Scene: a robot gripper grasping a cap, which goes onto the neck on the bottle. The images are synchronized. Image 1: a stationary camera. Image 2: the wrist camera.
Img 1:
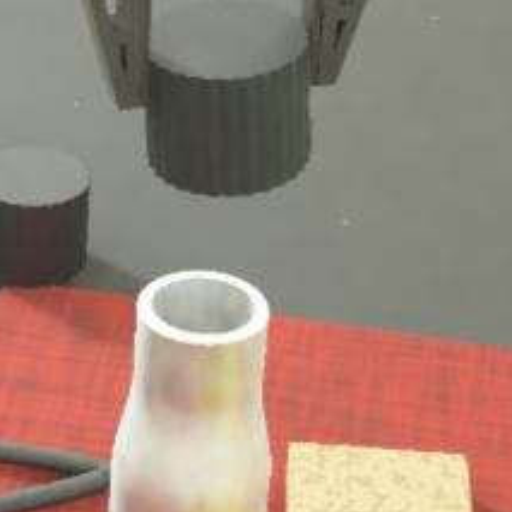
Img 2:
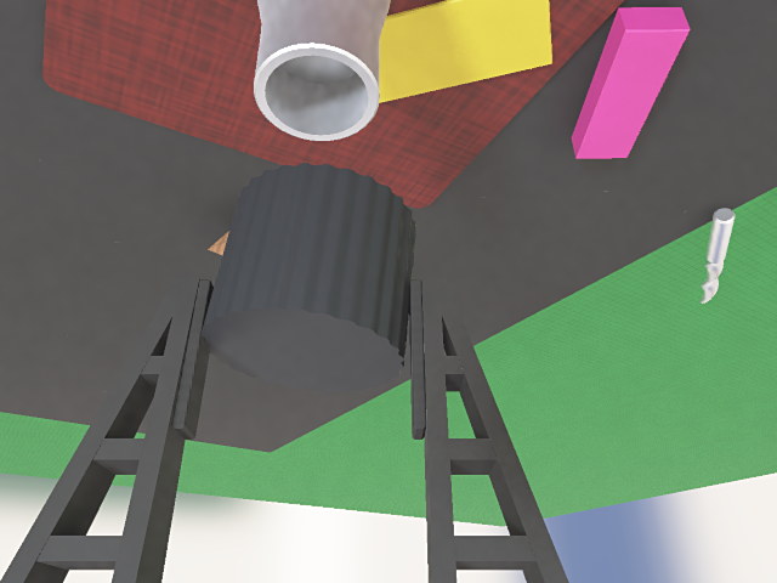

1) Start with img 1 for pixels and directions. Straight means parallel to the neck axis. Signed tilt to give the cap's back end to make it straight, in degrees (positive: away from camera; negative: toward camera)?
+2.4°
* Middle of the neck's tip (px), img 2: (317, 98)
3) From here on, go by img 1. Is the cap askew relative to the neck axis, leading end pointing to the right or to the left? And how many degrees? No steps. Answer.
Right, 5.7 deg
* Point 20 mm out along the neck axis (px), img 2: (313, 161)
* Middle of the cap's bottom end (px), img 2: (327, 223)
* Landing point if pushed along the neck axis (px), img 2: (333, 91)
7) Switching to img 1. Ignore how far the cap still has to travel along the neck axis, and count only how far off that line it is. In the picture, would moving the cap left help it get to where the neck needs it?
Yes
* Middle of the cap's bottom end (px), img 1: (229, 153)
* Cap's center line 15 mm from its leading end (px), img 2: (316, 285)
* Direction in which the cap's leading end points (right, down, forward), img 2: [0.09, -0.87, 0.49]
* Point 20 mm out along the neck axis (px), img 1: (209, 232)
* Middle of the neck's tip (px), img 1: (203, 305)
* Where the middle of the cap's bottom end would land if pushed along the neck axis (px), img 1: (217, 298)
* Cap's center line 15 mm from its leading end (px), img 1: (227, 96)
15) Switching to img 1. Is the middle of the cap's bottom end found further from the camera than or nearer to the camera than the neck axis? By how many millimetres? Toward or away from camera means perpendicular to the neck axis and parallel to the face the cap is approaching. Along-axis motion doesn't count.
Further, 3.5 mm
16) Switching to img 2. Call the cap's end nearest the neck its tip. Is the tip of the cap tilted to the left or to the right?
The tip is tilted to the right.
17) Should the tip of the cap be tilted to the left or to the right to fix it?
The tip should be tilted to the left.
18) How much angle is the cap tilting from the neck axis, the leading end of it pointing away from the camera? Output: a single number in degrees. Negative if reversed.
-0.9
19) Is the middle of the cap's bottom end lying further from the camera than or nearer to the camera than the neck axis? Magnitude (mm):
Nearer, 2.6 mm
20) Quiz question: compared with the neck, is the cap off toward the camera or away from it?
Toward it
